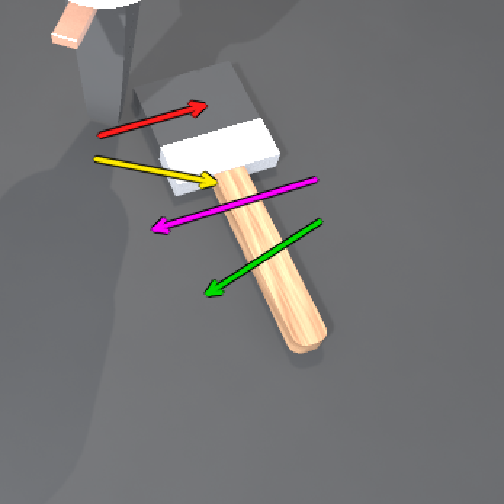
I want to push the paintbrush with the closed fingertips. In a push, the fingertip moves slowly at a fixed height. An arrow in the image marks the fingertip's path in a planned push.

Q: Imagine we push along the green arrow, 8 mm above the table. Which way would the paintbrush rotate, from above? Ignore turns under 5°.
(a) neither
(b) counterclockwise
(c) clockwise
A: c
